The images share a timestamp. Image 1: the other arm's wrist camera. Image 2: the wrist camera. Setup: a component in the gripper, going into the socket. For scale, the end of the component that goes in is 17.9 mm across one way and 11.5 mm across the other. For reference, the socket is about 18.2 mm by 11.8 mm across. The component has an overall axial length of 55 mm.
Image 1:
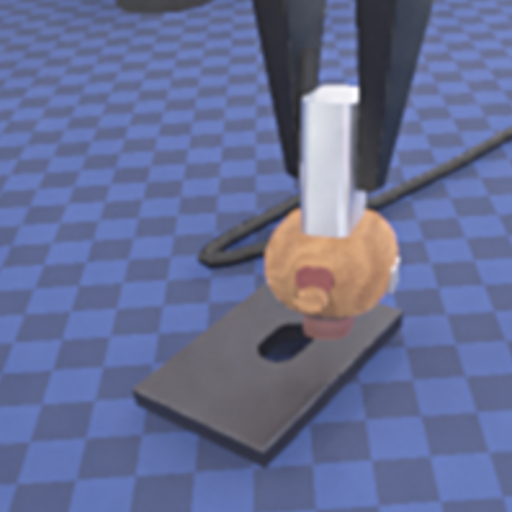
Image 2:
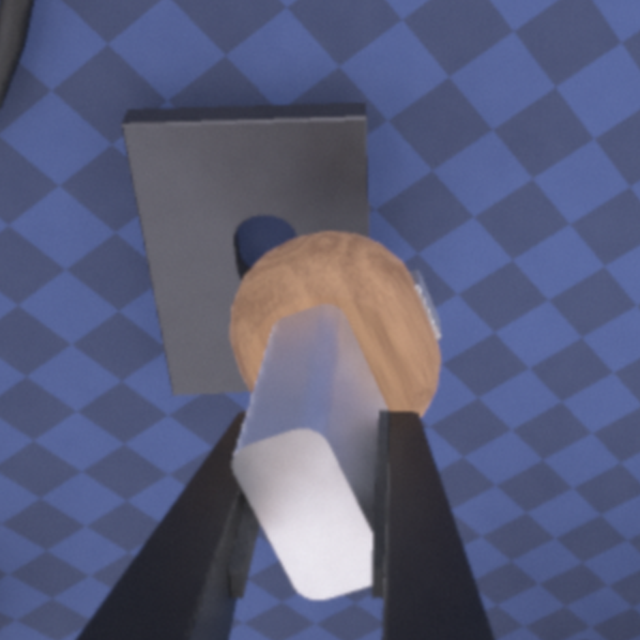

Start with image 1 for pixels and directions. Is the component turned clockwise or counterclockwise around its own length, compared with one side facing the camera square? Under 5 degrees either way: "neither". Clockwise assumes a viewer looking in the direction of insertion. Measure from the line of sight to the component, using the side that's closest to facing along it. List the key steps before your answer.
Across its tip, its midline runs from [308, 323] to [351, 328]
Square to the camera, that would run from [307, 324] to [351, 326]
So it's rolled about 12° clockwise
Answer: clockwise
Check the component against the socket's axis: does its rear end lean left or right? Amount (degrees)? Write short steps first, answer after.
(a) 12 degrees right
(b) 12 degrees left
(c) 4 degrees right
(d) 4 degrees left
Tip at [329, 325]
50 mm back along its center line: [337, 117]
If it were straight, that would be at [322, 133]
The difference has a component of 17.2 px right
At about 4.68 px/mm, that's 17.2 / 4.68 = 3.7 mm
Its rear end leans asin(3.7 / 50) = 4° that way, so its tip points left
Answer: c
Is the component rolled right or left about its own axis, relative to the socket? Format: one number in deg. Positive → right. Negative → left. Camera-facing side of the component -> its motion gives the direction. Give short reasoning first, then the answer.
Across its tip, its midline runs from [308, 323] to [351, 328]
Matched to the socket, that would run from [311, 320] to [348, 331]
So it's rolled about 21° right
Answer: 21
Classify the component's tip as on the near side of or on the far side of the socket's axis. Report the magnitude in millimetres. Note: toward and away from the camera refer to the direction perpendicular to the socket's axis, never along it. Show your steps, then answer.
Image 1: tip at [329, 325], socket at [286, 341]
Image 2: tip at [344, 291], socket at [266, 254]
Let g be the gap along the axis, d the offset away from image 1's camera, and s the offset to the right in image 1
s ≈ 11.3 mm
In image 1 it looks 3.1 mm out along the axis: 0.79 g + 0.61 d - 0.02 s = 3.1
In image 2 it looks 4.9 mm out along the axis: 0.61 g - 0.54 d - 0.58 s = 4.9
Solving: g = 11.0 mm, d = -8.8 mm
Answer: 8.8 mm to the near side
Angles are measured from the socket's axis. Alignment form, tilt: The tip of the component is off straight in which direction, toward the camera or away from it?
The tip is off straight by 12° toward the camera.
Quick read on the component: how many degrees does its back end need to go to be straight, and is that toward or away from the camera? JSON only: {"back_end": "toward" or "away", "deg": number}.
{"back_end": "toward", "deg": 12}
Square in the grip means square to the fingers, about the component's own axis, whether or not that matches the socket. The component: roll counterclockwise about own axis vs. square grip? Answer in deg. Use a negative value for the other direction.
21
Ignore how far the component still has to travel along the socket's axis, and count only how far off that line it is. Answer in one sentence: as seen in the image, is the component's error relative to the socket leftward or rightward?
Its error is rightward.
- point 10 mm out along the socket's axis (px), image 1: [283, 311]
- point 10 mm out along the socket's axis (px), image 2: [262, 289]
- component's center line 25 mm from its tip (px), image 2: [332, 370]
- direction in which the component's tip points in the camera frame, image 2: [0.00, -0.30, 0.95]
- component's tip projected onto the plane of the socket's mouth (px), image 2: [343, 253]
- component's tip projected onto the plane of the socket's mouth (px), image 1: [331, 360]
